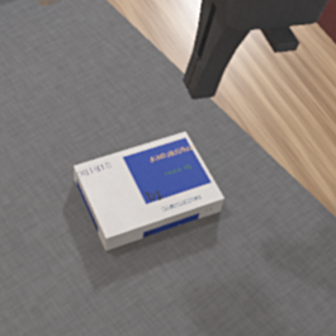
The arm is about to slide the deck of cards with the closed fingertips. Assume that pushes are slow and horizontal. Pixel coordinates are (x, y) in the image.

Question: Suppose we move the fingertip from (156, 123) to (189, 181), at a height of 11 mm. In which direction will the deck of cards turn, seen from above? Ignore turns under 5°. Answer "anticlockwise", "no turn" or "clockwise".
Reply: clockwise
